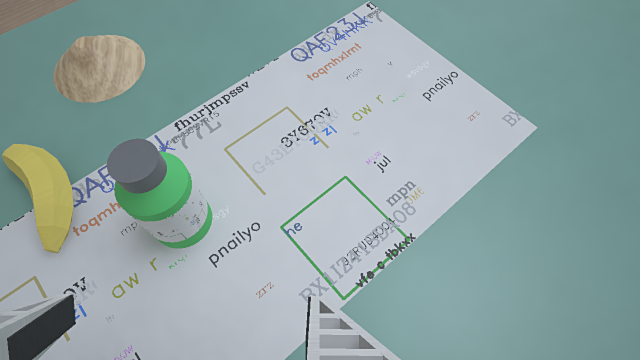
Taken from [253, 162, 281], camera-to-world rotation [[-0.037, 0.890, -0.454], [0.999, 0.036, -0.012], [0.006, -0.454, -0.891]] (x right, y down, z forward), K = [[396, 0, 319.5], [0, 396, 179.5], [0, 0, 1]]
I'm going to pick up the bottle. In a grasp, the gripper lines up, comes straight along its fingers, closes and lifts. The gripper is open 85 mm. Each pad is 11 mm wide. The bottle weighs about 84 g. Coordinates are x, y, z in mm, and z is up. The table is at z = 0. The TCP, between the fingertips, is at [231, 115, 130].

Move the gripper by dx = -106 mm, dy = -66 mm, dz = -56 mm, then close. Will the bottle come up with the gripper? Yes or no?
Yes

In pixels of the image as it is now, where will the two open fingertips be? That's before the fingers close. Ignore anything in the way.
[72, 140] and [211, 141]

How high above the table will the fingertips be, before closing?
74 mm
